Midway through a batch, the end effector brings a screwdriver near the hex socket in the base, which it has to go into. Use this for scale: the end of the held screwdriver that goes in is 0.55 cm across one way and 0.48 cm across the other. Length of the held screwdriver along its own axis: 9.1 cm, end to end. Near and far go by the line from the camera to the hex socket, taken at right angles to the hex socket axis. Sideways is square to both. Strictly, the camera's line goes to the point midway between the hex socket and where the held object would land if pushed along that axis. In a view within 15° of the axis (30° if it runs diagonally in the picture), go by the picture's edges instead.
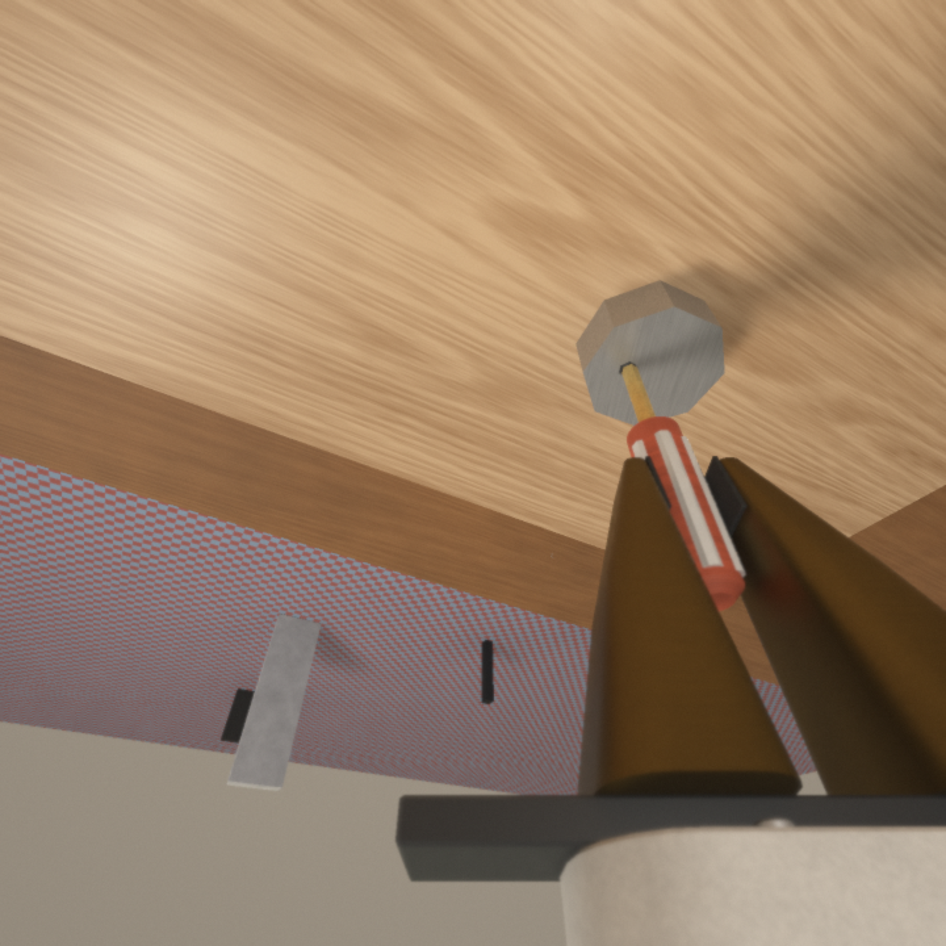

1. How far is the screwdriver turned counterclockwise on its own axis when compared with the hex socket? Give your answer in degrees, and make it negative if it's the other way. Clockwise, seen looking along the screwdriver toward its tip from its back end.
0

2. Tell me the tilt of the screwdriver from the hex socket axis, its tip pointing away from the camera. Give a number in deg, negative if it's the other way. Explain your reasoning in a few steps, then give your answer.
If it were straight, the screwdriver would be seen about 38° from end-on
It's seen about 39° from end-on
Its back end leans 39 - 38 = 1° farther from the camera, so its tip points closer to the camera
So: -1
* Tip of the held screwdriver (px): [629, 369]
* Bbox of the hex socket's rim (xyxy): [619, 362, 635, 376]
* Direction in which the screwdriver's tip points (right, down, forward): [0.00, -0.74, 0.68]
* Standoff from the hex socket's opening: 1.3 mm
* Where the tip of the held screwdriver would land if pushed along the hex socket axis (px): [628, 367]
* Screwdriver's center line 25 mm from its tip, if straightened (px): [645, 415]
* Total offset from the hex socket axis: 0.9 mm
